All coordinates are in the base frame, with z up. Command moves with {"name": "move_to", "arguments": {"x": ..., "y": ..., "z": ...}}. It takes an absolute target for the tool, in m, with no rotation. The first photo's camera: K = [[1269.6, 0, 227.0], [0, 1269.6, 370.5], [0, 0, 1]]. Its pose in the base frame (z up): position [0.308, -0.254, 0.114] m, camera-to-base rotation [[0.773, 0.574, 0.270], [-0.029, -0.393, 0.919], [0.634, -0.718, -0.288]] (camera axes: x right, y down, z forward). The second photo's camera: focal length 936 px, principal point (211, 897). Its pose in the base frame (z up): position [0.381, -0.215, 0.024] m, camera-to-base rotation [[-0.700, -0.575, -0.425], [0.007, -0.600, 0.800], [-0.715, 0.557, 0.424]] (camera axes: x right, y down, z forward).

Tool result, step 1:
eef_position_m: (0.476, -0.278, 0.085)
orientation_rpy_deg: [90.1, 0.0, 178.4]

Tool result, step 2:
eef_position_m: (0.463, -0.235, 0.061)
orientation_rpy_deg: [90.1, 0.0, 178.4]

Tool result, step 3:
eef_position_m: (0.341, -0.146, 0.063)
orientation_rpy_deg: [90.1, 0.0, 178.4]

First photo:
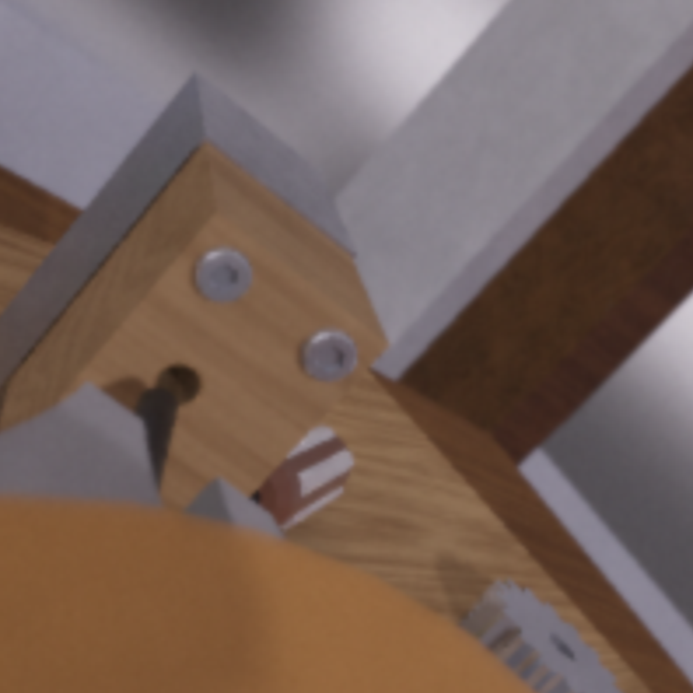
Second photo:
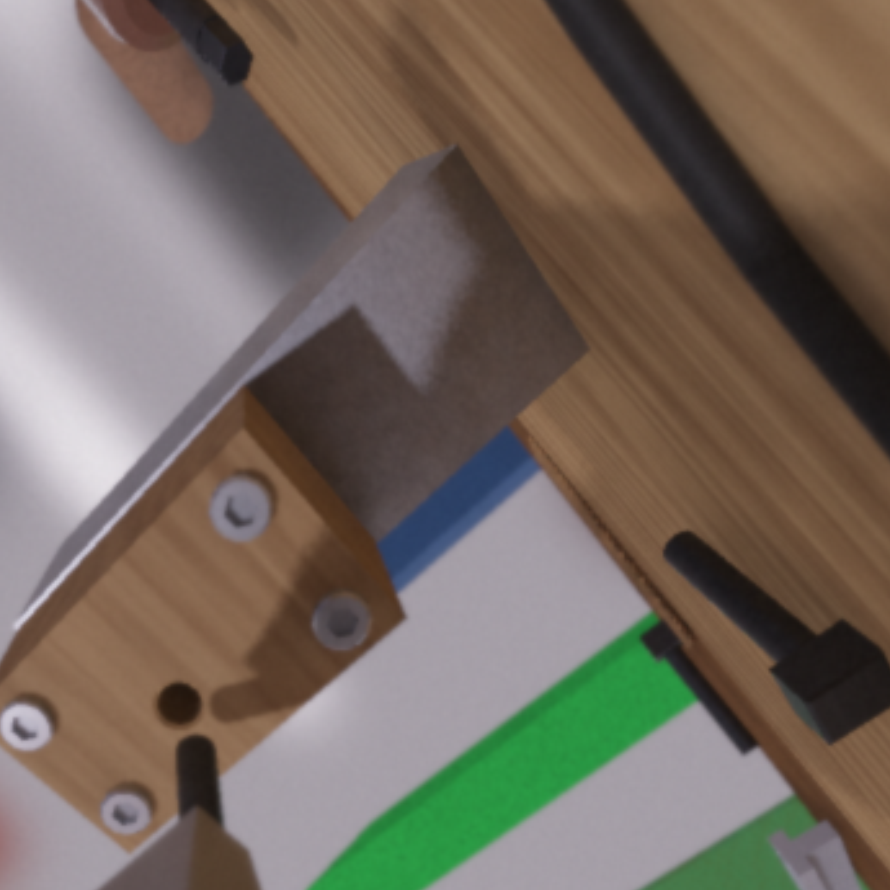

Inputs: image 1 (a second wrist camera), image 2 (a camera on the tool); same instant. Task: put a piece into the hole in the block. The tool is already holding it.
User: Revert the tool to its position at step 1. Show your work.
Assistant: Now at (0.341, -0.146, 0.063)
Move by (0.135, -0.132, 0.022)
x: 0.341 + 0.135 = 0.476
y: -0.146 - 0.132 = -0.278
z: 0.063 + 0.022 = 0.085
So: {"name": "move_to", "arguments": {"x": 0.476, "y": -0.278, "z": 0.085}}

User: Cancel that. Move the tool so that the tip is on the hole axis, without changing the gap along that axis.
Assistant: {"name": "move_to", "arguments": {"x": 0.344, "y": -0.146, "z": 0.063}}

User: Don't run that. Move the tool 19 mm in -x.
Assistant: {"name": "move_to", "arguments": {"x": 0.322, "y": -0.146, "z": 0.063}}
